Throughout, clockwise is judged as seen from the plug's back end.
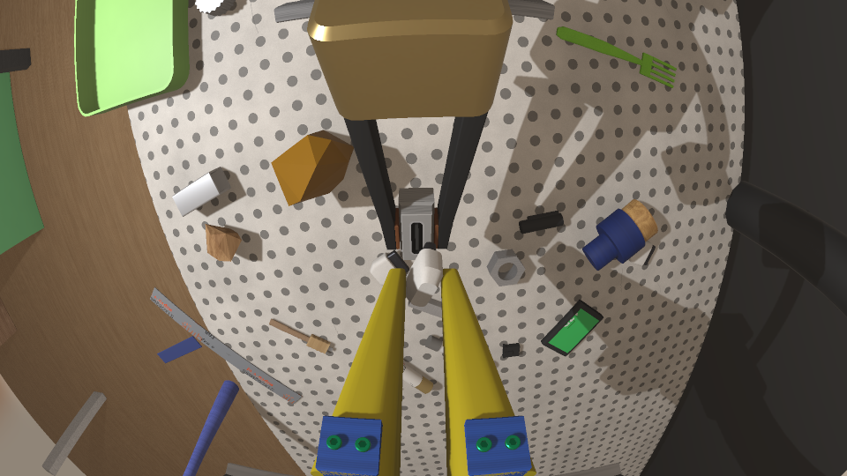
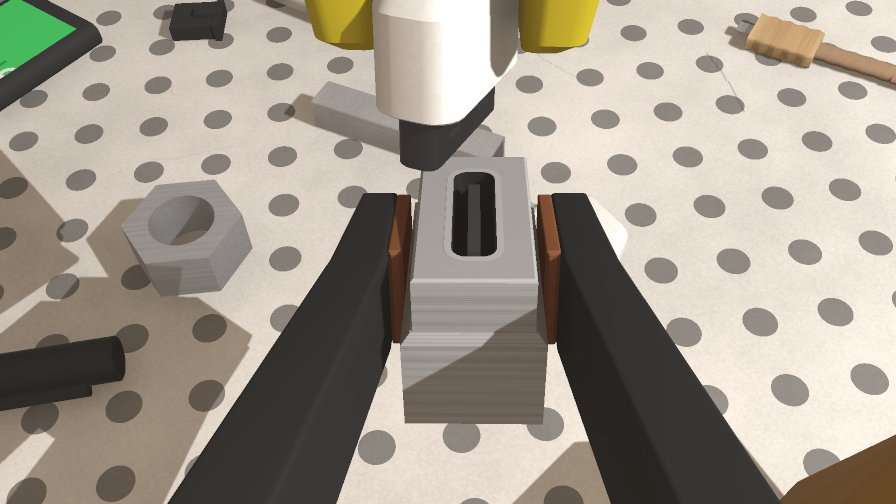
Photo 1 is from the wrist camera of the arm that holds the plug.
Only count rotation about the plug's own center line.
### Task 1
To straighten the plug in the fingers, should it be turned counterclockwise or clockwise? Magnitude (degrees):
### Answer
counterclockwise, 23 degrees
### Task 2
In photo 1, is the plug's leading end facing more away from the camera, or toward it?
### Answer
away
